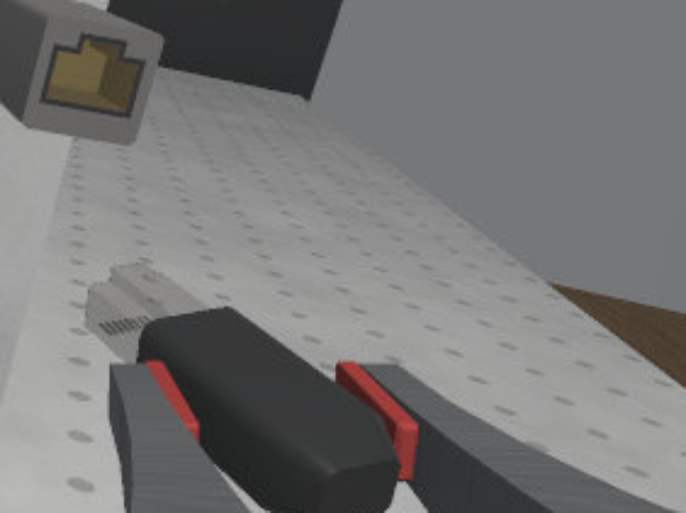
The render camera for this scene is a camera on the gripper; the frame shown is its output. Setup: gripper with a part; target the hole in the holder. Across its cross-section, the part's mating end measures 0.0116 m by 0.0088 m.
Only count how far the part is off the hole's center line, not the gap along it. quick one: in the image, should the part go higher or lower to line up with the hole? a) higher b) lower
a
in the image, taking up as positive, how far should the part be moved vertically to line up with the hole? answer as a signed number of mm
+29.2 mm
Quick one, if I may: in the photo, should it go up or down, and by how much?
Up, 29.2 mm
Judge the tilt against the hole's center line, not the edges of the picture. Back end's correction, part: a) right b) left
b
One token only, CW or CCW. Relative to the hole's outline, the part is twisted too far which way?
CCW
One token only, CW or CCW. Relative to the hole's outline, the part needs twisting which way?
CW
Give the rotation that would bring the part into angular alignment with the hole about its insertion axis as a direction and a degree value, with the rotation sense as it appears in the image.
clockwise 13 deg
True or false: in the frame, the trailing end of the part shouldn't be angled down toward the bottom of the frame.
True
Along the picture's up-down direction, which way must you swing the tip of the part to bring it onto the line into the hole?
Downward
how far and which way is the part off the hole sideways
3.9 mm right
